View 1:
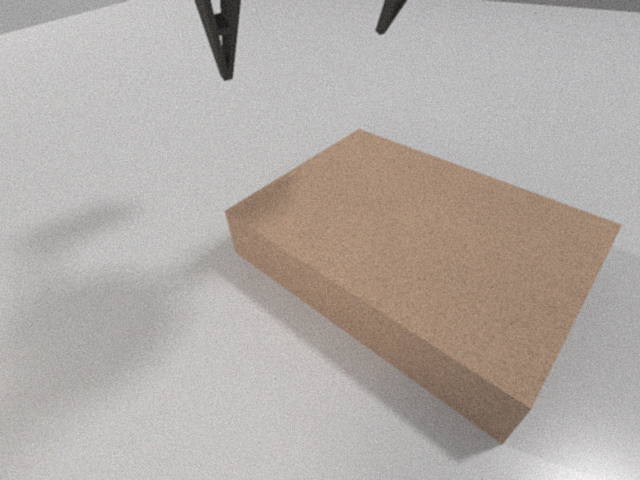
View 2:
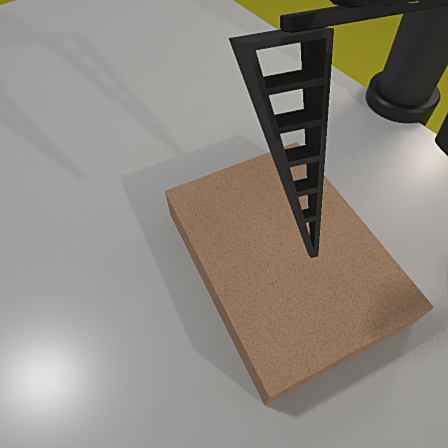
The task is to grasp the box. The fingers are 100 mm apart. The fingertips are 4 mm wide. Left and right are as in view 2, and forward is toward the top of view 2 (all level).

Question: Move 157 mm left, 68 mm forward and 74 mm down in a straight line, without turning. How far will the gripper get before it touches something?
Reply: All the way
